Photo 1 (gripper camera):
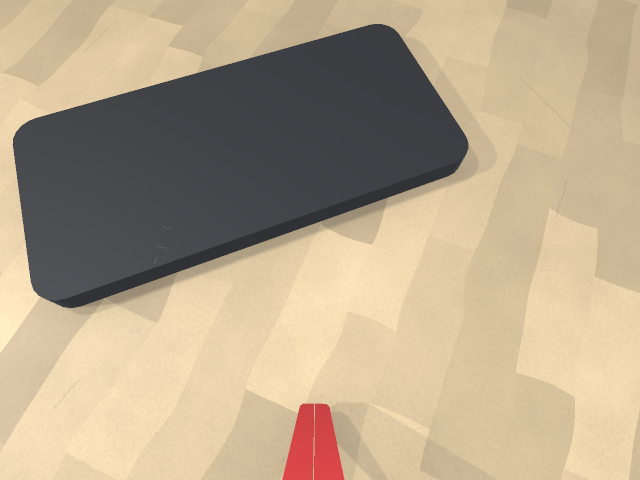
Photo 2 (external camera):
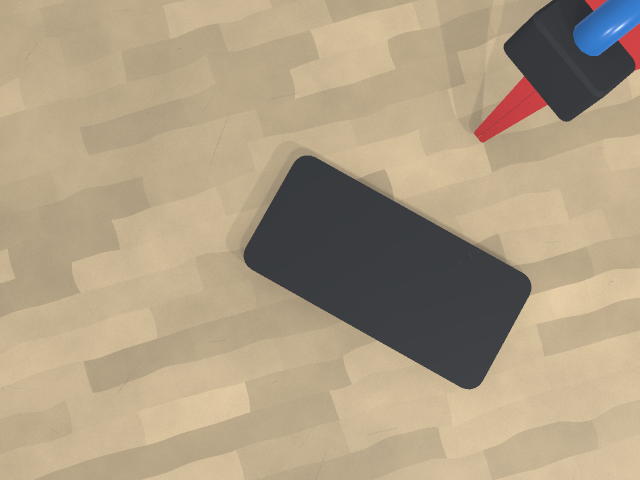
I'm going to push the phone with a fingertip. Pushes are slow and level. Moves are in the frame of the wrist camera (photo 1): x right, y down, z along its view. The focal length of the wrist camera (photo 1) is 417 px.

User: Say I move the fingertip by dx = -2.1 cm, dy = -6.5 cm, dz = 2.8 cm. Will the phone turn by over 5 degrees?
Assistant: No.

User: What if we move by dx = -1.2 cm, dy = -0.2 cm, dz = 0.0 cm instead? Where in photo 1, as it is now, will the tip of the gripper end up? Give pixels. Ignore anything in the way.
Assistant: (271, 402)

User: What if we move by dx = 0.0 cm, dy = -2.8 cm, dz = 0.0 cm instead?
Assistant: (314, 305)
